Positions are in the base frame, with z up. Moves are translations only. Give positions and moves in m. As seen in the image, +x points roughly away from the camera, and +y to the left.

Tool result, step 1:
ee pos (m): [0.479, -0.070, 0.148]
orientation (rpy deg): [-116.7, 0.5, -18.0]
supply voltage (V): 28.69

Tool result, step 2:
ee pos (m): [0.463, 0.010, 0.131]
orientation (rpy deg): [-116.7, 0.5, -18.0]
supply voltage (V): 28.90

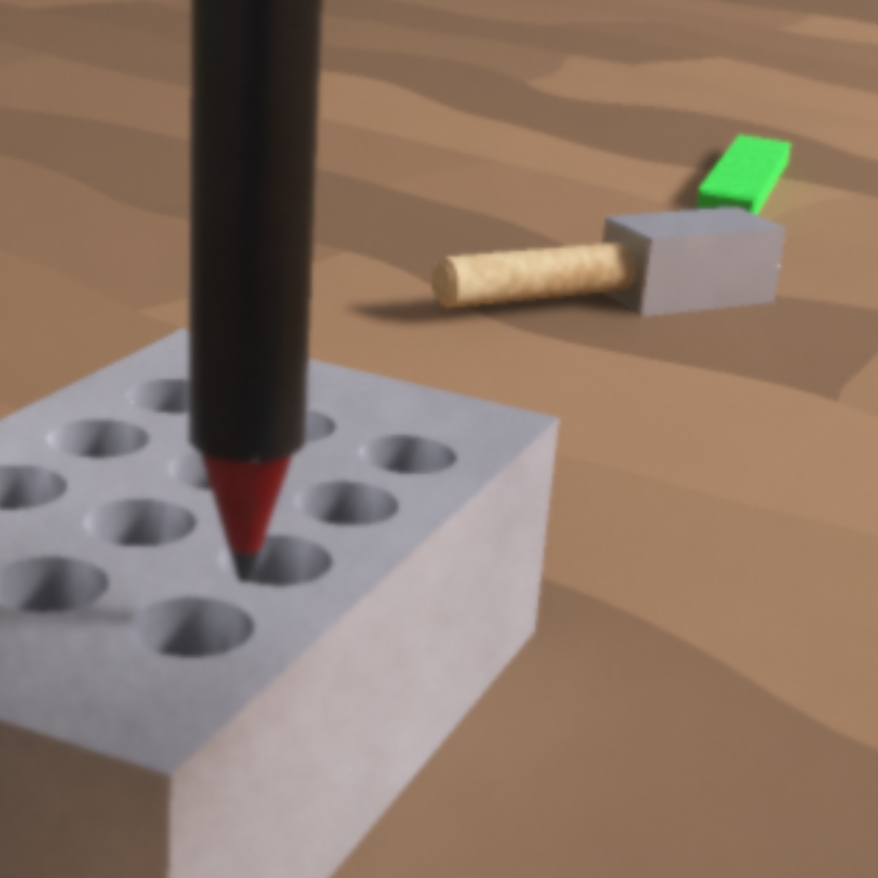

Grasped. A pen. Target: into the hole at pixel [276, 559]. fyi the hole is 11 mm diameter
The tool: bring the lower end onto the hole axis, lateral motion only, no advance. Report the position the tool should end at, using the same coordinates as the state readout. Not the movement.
[0.476, 0.007, 0.131]

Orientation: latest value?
[-116.7, 0.5, -18.0]
